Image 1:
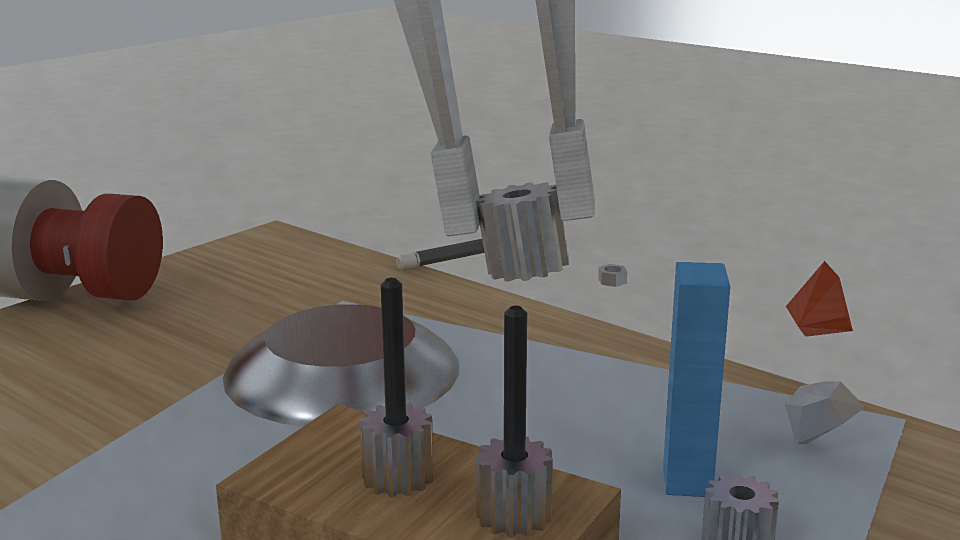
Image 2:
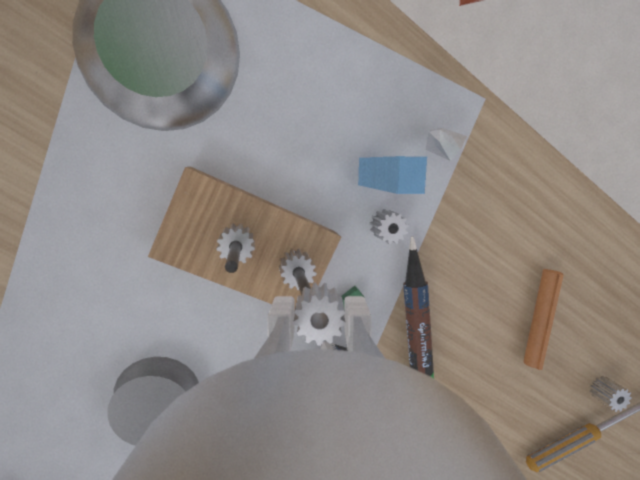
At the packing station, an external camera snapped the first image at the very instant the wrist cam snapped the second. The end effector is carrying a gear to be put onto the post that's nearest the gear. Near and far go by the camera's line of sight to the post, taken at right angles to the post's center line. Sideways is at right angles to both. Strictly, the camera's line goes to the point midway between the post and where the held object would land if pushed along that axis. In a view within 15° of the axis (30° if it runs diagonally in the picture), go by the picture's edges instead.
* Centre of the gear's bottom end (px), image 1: (528, 267)
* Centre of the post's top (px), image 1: (515, 308)
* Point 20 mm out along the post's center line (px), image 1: (516, 238)
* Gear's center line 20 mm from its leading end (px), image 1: (517, 195)
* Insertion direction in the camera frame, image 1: [0.00, 0.93, 0.36]
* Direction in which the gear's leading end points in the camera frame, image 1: [0.16, 0.94, 0.29]
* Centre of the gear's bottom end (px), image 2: (319, 305)
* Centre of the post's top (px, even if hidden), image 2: (309, 298)
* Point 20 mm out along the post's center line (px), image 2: (315, 313)
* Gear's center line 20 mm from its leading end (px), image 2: (319, 320)
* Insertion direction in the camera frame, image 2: [-0.17, -0.20, 0.97]
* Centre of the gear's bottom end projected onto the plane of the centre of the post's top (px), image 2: (315, 296)
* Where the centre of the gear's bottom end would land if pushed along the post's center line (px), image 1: (528, 307)
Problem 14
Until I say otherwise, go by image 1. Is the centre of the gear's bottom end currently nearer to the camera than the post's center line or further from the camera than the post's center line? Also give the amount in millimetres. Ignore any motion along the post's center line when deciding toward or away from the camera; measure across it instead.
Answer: Further, 1 mm
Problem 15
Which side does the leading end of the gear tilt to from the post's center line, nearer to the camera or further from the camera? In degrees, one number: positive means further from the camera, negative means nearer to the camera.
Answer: -3
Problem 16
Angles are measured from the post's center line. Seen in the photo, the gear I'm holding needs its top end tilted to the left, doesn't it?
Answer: No
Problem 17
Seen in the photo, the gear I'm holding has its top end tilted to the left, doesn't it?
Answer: Yes
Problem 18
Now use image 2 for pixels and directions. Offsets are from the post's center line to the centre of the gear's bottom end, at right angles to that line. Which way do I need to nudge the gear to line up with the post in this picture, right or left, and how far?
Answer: Left, 3 mm
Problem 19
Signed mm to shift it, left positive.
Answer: 3 mm
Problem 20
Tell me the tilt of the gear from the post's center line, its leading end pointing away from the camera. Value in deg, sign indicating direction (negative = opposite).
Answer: +6
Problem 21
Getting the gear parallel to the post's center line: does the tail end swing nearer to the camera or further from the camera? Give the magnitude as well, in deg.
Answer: Further, 6°
